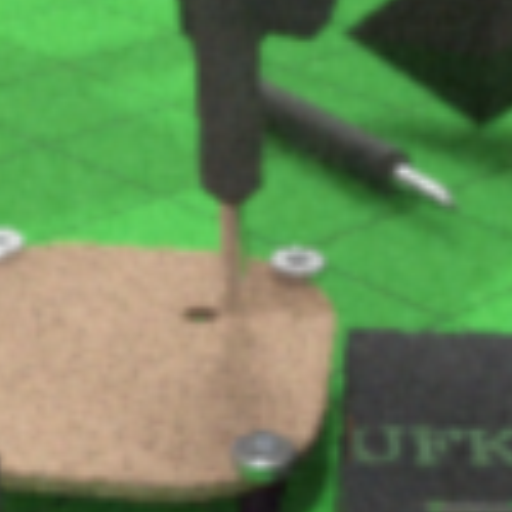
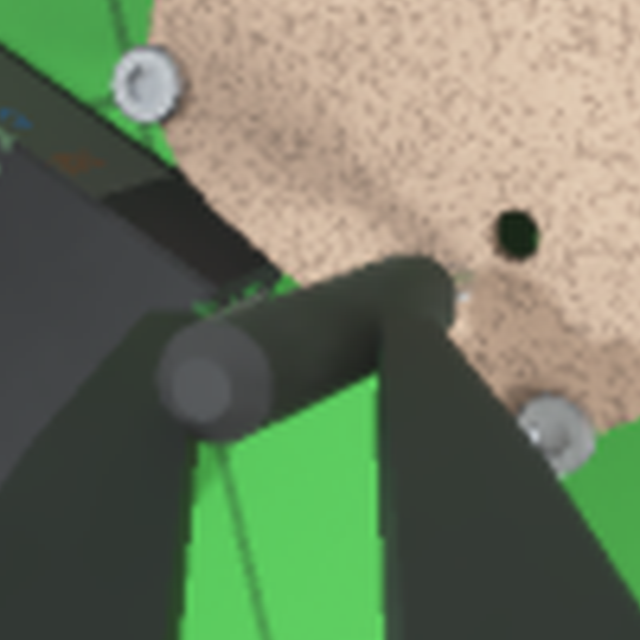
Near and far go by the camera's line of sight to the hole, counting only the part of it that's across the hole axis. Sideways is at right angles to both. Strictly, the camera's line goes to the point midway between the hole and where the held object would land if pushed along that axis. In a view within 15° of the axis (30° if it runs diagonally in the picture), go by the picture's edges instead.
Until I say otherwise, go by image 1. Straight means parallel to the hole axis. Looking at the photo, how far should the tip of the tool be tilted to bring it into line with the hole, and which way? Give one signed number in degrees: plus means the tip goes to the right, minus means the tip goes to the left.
-3.1°
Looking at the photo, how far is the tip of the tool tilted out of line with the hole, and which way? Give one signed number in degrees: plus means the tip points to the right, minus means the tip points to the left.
3.1°
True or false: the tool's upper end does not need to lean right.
false
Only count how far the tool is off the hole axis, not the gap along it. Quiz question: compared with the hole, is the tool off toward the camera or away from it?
Toward it
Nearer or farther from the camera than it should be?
nearer
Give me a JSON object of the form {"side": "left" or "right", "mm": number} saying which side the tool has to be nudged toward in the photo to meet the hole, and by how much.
{"side": "left", "mm": 4}
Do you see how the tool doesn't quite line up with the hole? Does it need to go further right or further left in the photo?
It needs to go further left.
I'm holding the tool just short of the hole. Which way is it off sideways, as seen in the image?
Right.
